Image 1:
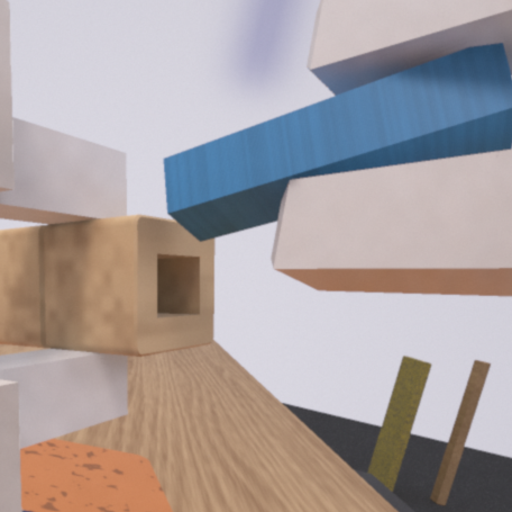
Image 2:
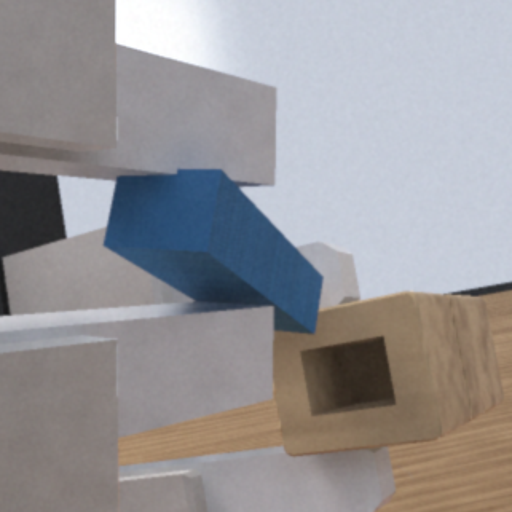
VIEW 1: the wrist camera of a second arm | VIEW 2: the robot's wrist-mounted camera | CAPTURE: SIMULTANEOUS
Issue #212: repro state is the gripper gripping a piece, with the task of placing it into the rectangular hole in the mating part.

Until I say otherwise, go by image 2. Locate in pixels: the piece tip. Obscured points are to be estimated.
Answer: (280, 302)
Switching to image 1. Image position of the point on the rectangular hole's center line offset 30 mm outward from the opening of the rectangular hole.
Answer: (378, 284)
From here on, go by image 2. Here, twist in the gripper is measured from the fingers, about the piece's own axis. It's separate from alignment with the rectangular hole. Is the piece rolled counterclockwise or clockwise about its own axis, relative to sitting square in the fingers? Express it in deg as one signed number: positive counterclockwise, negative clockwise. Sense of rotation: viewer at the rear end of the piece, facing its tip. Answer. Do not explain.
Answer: -3
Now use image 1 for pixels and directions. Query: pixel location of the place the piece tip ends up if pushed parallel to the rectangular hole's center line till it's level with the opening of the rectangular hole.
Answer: (158, 205)
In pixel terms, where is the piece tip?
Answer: (182, 202)
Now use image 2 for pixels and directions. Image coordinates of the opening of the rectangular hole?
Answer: (346, 377)
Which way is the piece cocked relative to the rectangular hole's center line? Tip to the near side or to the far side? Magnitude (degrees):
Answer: Far side, 8°
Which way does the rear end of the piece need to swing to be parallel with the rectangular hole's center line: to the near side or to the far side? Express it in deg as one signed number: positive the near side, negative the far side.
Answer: -8
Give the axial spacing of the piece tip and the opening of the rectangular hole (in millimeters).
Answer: 4.4 mm
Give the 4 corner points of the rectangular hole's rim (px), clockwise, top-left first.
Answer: (300, 351), (383, 335), (396, 404), (311, 416)
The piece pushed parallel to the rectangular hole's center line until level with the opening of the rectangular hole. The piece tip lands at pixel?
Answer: (292, 302)
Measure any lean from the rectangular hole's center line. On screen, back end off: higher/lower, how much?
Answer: Higher, 13°
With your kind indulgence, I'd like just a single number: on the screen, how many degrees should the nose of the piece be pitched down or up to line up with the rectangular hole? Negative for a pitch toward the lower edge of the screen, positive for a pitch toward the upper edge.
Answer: +13°
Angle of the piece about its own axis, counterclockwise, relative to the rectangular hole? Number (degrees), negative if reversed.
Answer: -15
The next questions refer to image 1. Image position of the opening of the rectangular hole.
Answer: (179, 286)
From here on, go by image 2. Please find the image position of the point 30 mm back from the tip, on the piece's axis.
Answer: (198, 237)
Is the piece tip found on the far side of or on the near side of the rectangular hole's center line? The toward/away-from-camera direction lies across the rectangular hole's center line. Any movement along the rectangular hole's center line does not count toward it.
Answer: Far side
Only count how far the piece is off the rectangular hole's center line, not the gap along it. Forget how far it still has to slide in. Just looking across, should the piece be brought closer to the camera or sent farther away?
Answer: closer
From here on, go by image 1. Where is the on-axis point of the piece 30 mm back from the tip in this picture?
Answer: (410, 130)
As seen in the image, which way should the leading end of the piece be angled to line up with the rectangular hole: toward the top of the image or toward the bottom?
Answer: top
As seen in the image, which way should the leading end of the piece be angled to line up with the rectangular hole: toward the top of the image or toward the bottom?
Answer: top
